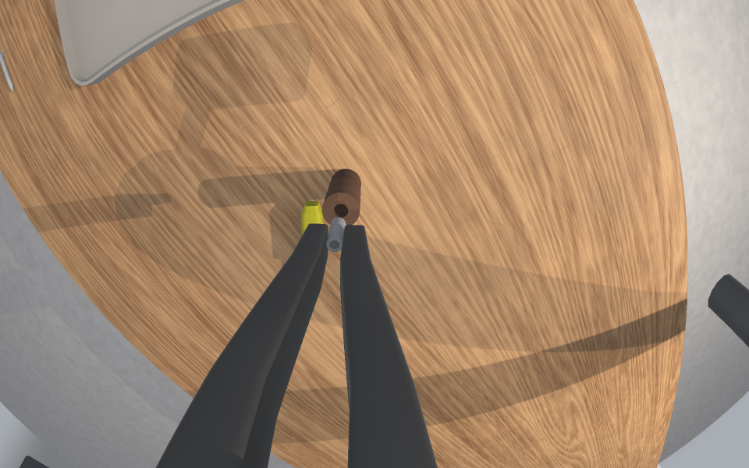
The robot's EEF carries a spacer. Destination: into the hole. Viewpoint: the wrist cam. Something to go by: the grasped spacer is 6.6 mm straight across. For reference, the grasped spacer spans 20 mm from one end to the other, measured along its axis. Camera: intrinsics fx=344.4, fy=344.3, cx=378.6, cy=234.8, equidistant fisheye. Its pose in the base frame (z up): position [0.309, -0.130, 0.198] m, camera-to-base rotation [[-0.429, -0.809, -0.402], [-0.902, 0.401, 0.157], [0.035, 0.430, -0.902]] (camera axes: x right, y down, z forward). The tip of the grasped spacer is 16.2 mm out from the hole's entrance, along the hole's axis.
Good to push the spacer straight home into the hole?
Yes. It's lined up and straight, so guide it straight in.

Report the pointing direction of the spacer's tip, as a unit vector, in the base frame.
[0.00, 0.00, -1.00]

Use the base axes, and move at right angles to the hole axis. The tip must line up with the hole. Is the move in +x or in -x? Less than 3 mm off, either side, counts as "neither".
neither

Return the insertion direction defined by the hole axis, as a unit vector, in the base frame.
[0.00, 0.00, -1.00]

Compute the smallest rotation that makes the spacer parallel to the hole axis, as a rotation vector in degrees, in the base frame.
[0, 0, 0]
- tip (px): (338, 224)
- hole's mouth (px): (340, 210)
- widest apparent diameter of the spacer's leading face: 15 px
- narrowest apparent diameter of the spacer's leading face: 14 px
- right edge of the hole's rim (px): (348, 212)
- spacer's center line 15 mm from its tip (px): (335, 239)
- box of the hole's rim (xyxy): [333, 203, 348, 217]
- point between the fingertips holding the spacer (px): (336, 241)
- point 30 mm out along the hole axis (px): (335, 238)
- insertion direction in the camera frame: [-0.03, -0.43, 0.90]
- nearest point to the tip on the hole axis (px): (338, 224)
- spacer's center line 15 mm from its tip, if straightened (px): (335, 239)
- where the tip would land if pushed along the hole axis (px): (340, 210)
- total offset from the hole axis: 0 mm
